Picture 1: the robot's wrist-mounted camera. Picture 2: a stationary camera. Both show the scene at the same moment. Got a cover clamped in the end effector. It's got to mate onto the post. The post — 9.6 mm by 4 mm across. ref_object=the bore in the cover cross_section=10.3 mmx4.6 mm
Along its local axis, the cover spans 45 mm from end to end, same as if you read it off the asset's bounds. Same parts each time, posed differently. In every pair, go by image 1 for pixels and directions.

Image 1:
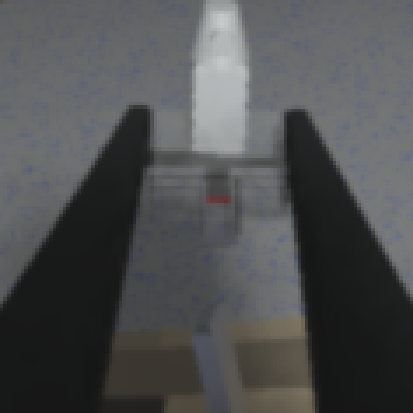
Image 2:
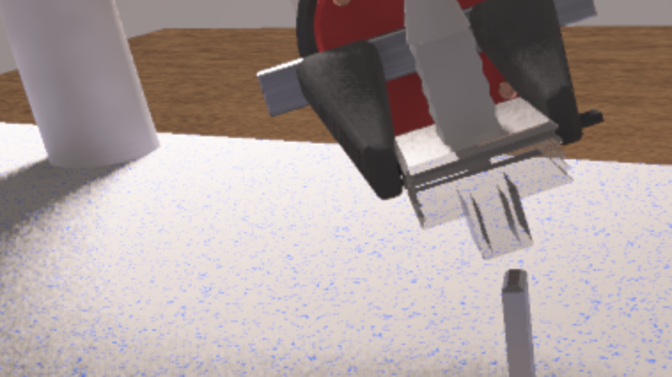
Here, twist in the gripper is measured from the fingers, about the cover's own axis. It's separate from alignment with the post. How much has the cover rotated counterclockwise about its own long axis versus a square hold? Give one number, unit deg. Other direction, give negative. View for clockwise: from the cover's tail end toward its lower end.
3
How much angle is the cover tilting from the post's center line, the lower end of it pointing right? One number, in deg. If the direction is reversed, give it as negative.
-11
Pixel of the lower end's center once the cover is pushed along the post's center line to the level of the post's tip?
(224, 277)

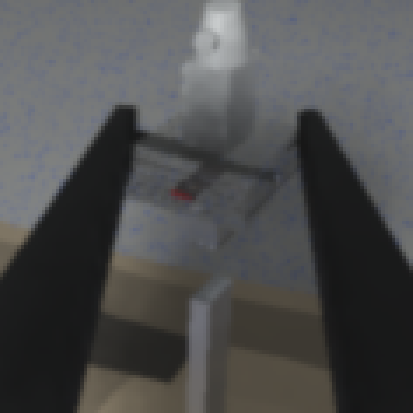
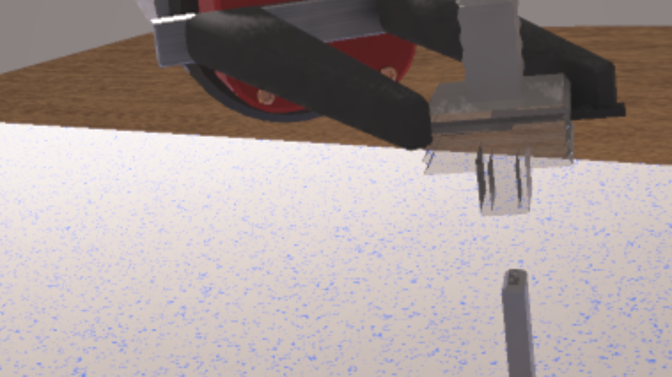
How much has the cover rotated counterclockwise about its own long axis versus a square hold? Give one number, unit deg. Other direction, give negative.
-27
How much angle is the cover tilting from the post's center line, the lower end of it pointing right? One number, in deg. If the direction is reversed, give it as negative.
0
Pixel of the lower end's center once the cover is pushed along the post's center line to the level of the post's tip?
(211, 285)
